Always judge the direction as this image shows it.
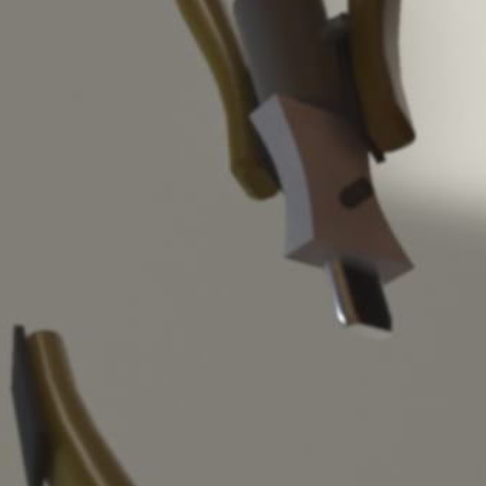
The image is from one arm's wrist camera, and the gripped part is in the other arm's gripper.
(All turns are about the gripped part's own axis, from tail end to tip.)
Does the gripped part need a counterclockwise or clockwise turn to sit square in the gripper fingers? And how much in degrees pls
clockwise, 25°
